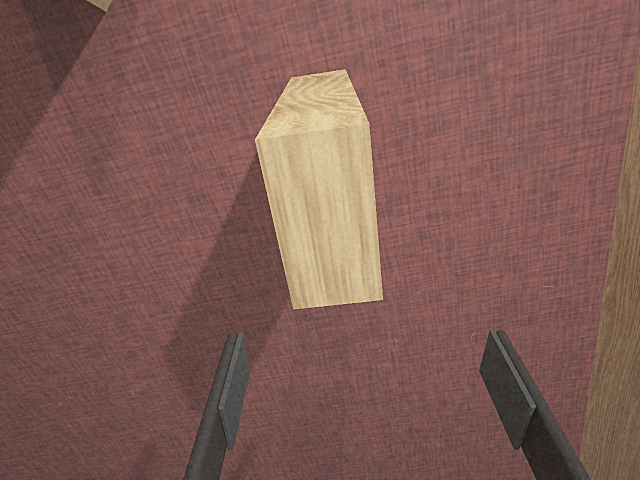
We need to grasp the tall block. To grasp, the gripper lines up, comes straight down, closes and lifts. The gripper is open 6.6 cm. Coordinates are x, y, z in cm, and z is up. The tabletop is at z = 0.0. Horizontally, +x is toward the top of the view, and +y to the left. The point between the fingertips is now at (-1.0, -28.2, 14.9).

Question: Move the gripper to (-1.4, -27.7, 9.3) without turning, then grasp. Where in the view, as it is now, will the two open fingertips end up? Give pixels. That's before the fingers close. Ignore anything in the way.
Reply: (259, 256) and (419, 254)

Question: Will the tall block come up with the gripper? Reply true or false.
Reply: true
